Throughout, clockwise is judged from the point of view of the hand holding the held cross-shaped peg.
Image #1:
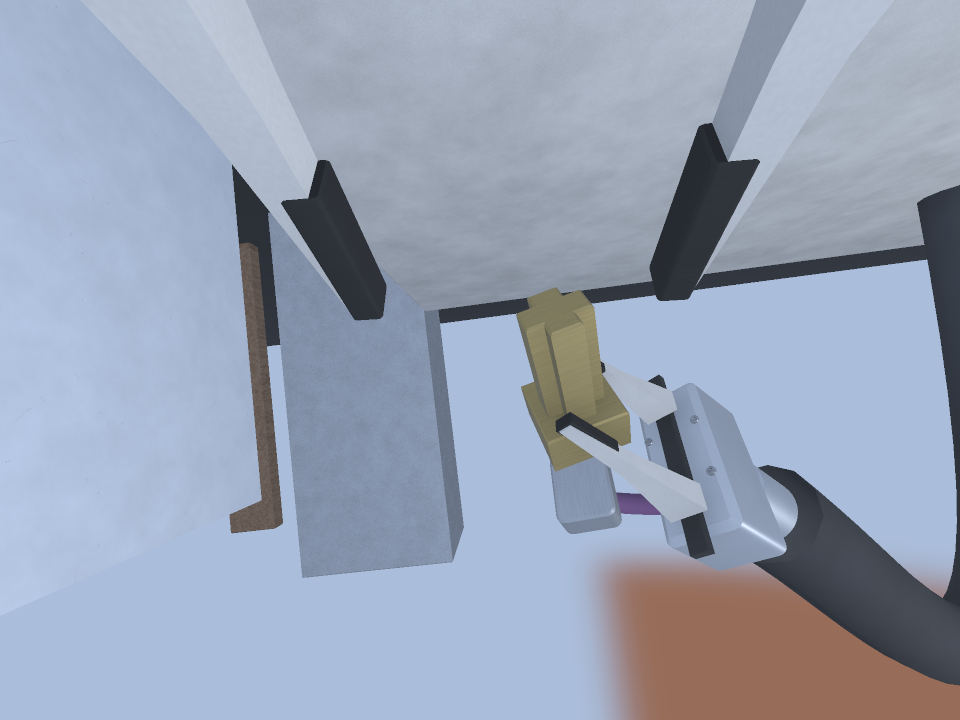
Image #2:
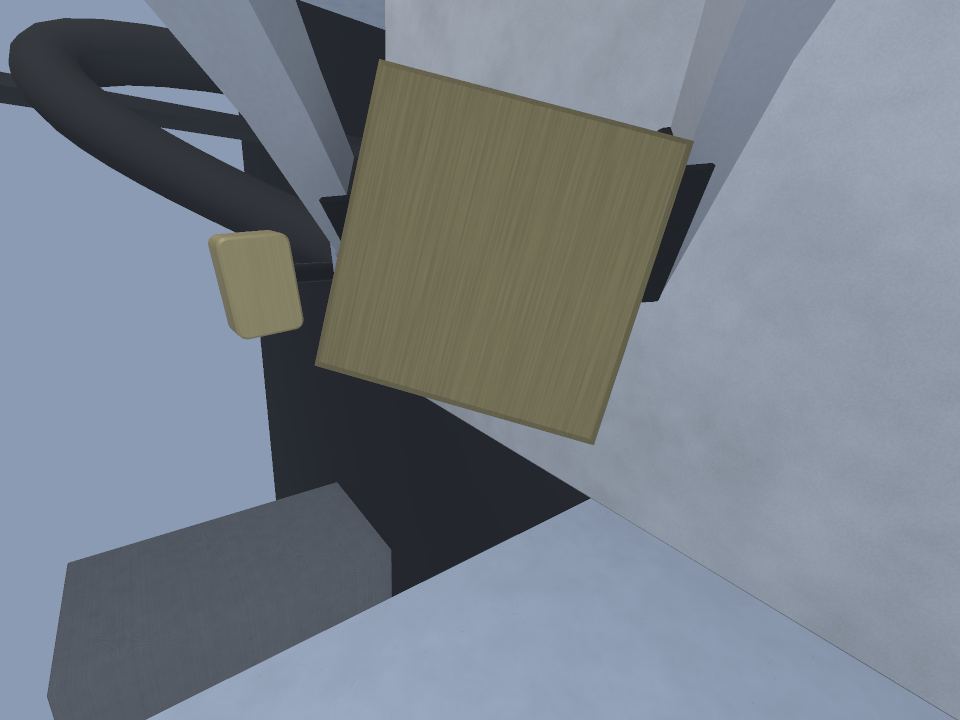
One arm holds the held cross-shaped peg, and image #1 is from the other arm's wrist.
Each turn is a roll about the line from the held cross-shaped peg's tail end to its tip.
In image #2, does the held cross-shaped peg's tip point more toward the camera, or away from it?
Away

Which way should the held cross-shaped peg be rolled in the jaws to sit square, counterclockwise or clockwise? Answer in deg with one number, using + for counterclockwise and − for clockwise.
19

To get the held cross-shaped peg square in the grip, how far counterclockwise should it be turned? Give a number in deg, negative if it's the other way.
19
